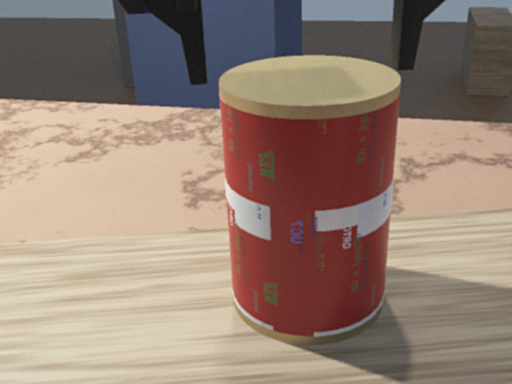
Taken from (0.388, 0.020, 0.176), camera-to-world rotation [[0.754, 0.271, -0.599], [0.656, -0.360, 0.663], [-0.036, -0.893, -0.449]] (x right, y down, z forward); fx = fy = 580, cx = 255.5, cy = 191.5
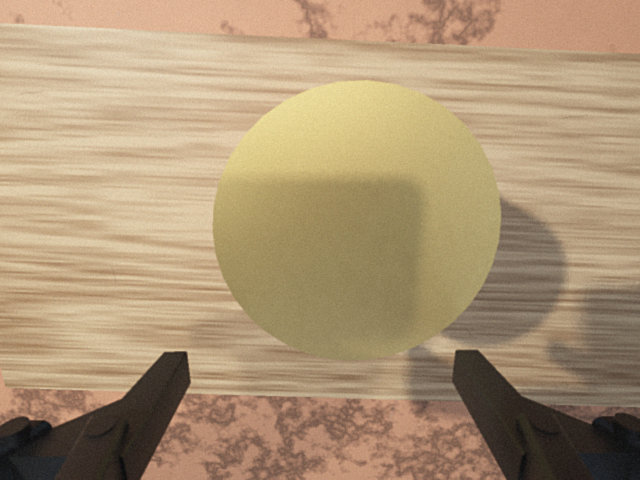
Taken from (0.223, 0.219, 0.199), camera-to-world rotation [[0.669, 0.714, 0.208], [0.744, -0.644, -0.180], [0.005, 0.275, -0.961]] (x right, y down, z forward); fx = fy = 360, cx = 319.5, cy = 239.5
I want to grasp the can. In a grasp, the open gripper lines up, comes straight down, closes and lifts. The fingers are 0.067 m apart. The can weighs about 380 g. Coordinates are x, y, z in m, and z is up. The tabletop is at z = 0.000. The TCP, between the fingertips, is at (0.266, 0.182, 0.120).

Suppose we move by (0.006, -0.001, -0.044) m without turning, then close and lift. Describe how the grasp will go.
It slips out as the fingers close.
